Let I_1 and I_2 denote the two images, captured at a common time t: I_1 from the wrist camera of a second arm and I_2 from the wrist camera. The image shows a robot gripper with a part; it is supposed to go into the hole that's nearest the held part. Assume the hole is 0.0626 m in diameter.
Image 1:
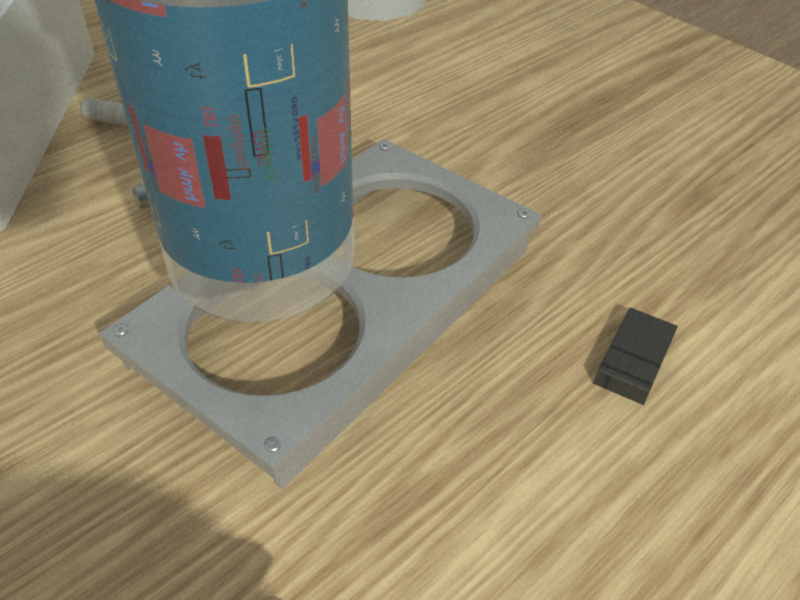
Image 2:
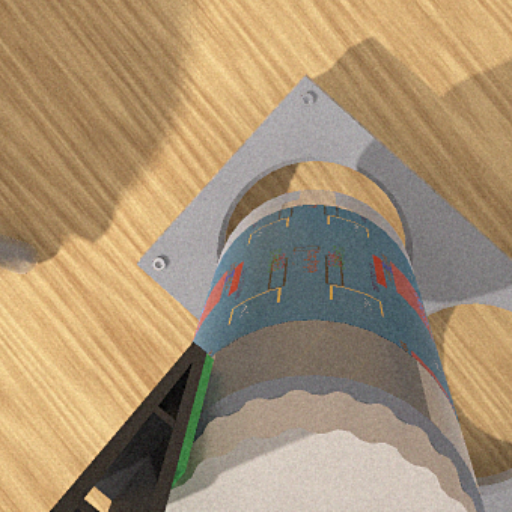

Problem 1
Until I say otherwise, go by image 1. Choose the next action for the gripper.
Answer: It's lined up and straight, so slide it straight in.
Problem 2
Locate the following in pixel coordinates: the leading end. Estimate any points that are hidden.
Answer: (262,258)
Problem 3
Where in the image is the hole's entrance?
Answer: (272,321)
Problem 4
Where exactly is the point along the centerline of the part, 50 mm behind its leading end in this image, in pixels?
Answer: (244,128)
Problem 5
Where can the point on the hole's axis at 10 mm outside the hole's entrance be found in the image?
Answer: (270,302)
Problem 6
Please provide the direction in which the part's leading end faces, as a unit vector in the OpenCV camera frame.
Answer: [-0.03, 0.70, 0.72]
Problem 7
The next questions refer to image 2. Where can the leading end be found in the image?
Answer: (314,286)
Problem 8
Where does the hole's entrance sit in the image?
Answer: (315,254)
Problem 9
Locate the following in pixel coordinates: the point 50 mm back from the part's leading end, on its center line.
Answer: (313,360)
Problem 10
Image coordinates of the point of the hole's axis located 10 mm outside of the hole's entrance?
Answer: (314,264)
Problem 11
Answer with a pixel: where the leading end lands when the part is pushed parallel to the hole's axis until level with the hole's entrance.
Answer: (314,253)
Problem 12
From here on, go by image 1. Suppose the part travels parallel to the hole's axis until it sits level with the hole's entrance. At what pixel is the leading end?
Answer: (271,321)
